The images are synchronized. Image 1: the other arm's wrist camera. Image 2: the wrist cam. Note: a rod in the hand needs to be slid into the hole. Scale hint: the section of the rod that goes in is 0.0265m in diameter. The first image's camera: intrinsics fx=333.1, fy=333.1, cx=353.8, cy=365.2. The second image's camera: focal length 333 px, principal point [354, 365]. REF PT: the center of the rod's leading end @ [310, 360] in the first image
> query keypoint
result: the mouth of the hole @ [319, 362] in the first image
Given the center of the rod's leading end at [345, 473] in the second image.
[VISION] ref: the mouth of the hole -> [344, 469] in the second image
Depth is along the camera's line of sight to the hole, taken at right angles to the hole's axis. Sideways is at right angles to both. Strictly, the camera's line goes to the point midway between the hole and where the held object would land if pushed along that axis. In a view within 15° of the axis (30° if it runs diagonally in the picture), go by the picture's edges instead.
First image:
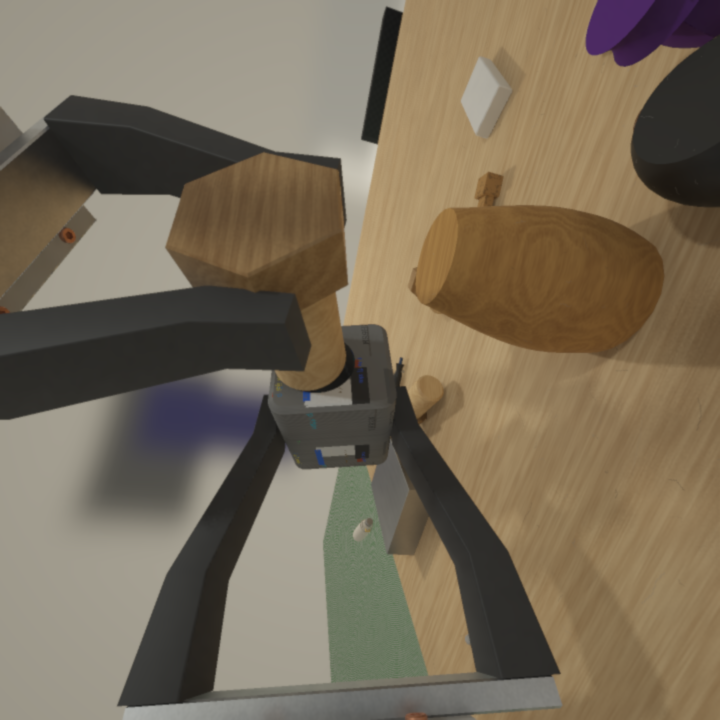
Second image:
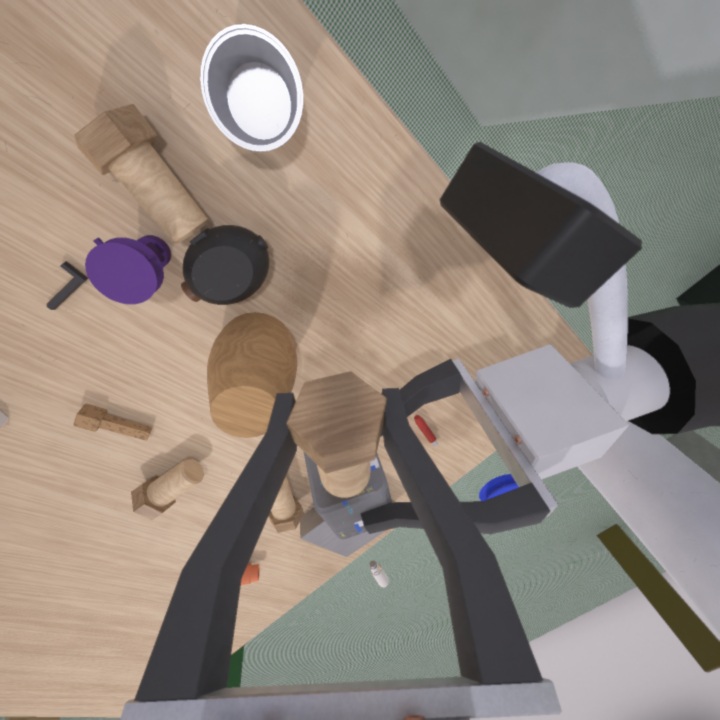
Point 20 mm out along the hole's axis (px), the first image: [312, 325]
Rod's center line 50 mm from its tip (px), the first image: [274, 255]
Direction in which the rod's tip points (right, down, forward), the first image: [0.06, 0.49, 0.87]
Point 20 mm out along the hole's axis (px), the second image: [337, 453]
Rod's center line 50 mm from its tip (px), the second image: [339, 426]
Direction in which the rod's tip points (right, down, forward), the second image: [0.03, 0.64, 0.77]
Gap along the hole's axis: 1.9 mm
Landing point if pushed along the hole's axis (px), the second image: [345, 474]
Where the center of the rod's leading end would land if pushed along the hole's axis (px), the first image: [311, 363]
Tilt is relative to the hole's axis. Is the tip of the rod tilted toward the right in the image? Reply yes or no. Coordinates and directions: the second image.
no
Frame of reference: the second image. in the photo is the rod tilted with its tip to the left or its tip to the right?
left
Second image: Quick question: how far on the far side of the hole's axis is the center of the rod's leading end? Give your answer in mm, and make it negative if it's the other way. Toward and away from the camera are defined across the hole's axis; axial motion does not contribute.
-2.9
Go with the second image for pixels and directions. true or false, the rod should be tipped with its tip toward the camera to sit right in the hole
true
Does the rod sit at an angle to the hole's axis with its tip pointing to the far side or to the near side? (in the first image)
Far side
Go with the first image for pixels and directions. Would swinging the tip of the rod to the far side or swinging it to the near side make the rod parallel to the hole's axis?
Near side
